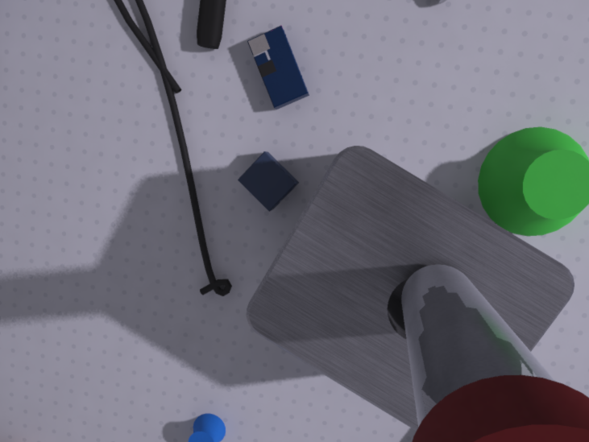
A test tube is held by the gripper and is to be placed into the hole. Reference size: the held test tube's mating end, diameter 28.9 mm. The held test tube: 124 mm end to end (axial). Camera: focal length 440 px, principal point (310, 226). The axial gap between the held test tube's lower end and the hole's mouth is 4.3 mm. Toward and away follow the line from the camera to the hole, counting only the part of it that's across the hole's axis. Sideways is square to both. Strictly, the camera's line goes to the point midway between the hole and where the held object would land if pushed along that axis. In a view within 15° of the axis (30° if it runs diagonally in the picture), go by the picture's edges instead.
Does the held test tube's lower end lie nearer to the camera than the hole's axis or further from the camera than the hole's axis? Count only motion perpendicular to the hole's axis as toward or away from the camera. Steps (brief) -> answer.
Tip at (437, 299), hole at (423, 309)
Gap along the axis ≈ 4.3 mm
Pushed straight in, it lands at (435, 296)
Its miss has a component of 6.8 px nearer to the camera
Scale that way ≈ 2.35 px/mm
Offset = 6.8 / 2.35 = 2.9 mm
=> Nearer
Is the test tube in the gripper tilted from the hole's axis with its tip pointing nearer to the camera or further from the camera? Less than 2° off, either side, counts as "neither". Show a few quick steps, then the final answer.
If it were straight, the test tube would be seen about 20° from end-on
It's seen about 16° from end-on
Its tail end leans 20 - 16 = 4° nearer to the camera, so its tip points further from the camera
=> Further
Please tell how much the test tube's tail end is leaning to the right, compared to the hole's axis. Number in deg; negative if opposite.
-2
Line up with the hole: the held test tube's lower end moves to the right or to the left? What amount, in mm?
Left, 7.3 mm
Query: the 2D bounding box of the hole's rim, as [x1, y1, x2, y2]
[387, 275, 459, 343]
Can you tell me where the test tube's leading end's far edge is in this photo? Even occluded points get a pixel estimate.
(452, 327)
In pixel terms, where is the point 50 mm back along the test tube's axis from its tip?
(457, 343)
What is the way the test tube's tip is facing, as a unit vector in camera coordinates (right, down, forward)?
[0.17, -0.10, 0.98]
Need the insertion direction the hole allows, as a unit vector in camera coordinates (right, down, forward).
[0.10, -0.14, 0.99]
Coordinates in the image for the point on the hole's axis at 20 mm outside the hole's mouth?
(431, 327)
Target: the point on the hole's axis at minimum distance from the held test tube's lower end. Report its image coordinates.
(424, 313)
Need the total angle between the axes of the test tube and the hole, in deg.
4°
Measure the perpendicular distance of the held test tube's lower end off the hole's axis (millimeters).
7.9 mm
